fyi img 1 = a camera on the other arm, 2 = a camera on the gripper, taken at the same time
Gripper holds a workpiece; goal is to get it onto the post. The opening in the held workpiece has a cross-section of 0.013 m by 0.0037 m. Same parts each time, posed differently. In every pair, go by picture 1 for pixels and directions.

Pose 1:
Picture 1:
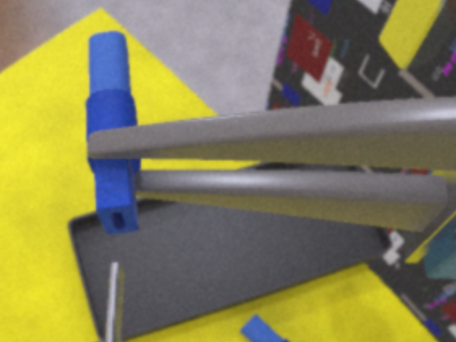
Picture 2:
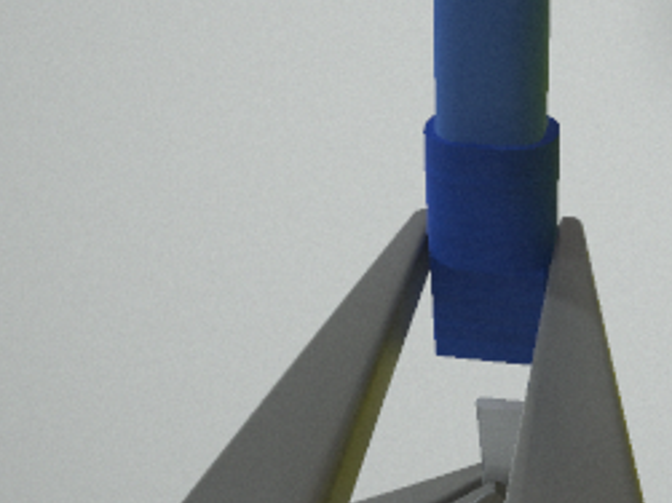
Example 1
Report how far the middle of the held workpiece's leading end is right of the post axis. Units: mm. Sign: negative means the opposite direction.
-1.1
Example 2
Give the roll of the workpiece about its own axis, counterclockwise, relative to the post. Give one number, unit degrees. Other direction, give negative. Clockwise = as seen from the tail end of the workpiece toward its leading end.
0.0
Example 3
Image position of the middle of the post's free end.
x=118, y=269
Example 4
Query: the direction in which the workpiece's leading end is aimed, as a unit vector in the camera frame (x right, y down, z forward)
[0.12, 0.93, -0.36]
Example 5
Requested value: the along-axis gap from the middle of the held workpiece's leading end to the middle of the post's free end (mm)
15.1 mm

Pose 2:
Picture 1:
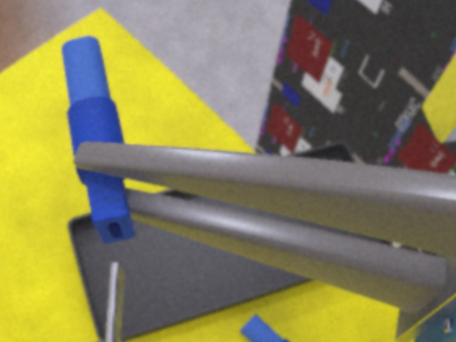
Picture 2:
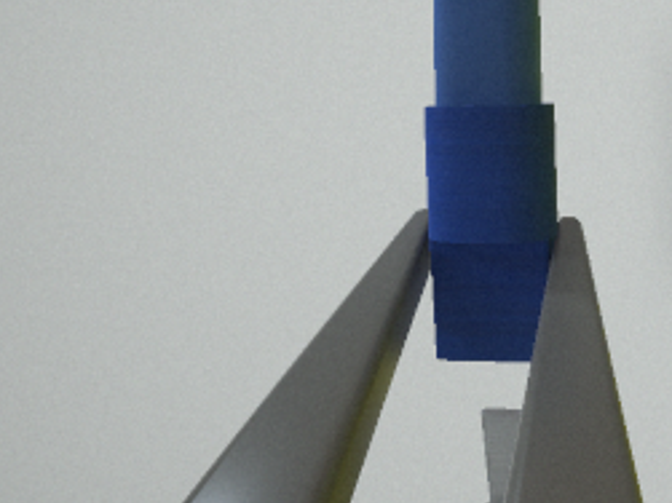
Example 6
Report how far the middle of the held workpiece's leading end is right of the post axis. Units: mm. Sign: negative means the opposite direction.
-1.8
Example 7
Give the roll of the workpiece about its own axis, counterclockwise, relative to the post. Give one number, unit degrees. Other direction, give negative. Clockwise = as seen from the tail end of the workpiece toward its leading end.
0.0
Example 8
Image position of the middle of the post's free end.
x=118, y=269
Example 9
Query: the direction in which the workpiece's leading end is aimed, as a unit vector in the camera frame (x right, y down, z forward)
[0.23, 0.92, -0.31]
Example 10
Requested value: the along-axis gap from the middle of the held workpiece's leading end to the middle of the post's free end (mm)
11.7 mm

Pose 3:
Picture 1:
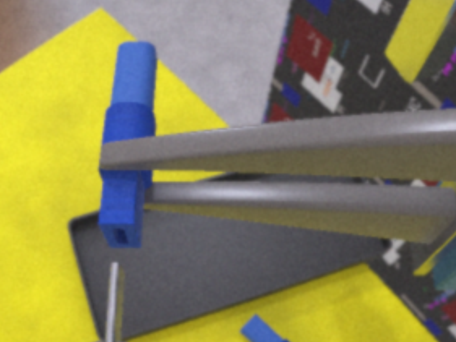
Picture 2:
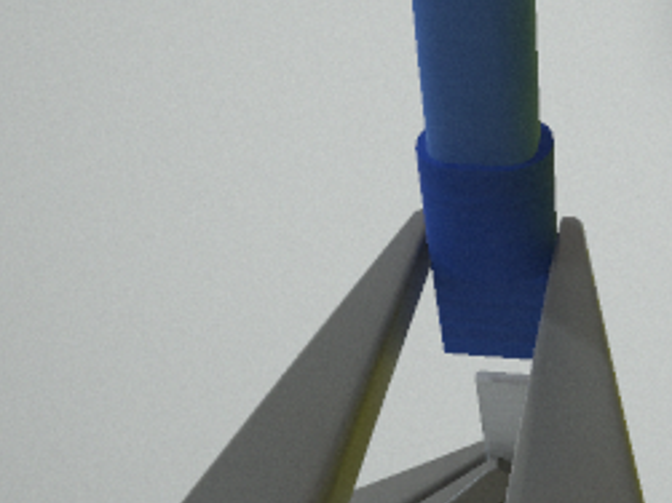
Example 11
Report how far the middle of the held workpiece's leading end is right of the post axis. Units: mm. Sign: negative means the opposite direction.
0.0
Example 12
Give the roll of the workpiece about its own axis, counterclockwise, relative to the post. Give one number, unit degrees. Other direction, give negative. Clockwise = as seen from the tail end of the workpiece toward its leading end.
0.0
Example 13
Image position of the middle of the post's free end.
x=118, y=269
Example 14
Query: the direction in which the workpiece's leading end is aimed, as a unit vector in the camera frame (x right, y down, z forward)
[-0.03, 0.94, -0.35]
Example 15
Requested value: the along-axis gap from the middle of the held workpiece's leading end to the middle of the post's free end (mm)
10.6 mm

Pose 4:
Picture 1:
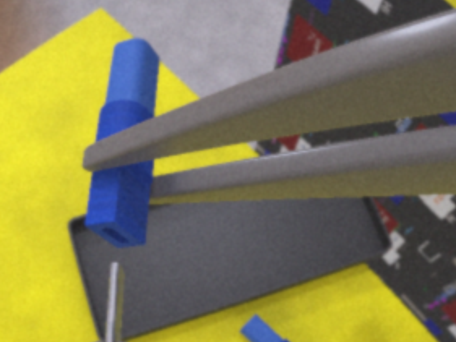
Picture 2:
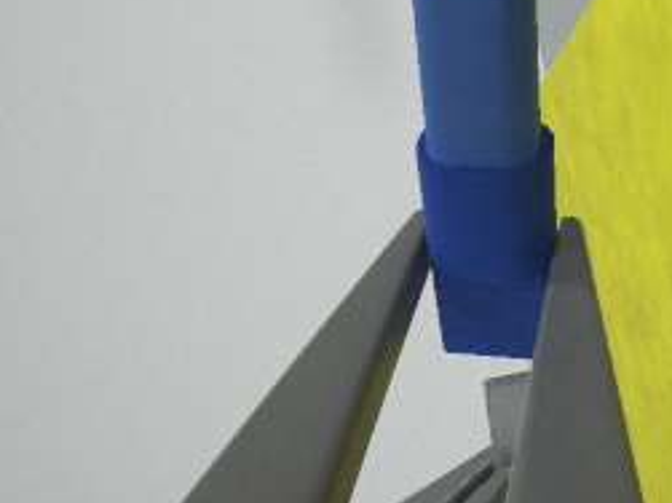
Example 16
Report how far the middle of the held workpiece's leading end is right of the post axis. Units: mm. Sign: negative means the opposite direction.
-1.4
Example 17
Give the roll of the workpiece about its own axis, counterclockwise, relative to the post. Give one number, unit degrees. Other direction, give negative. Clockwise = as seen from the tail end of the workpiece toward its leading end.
-21.6
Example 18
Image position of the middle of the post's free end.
x=118, y=269
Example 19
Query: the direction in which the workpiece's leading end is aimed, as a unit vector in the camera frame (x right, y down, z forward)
[-0.04, 0.94, -0.35]
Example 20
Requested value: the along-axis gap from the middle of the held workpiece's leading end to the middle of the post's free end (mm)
10.3 mm

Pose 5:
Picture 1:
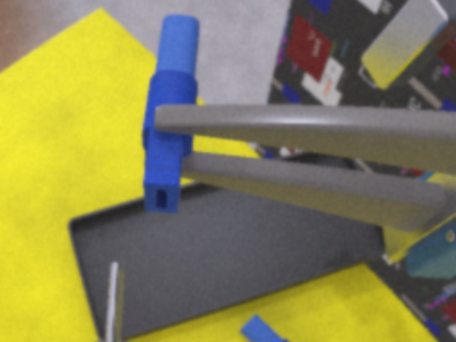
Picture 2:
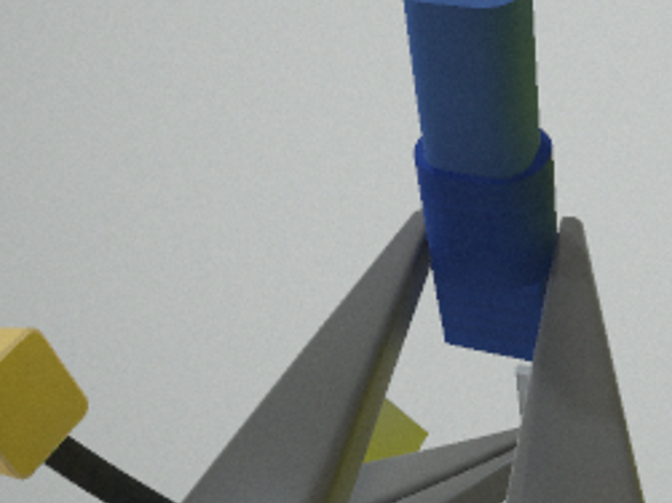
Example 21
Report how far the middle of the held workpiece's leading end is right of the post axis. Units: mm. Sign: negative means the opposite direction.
11.7
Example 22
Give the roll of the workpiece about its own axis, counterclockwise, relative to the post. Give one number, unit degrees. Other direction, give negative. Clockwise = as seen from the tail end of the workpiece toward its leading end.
3.5
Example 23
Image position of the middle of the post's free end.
x=118, y=269
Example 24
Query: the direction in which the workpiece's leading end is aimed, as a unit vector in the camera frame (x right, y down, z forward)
[-0.07, 0.93, -0.36]
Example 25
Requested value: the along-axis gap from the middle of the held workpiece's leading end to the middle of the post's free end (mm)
22.6 mm
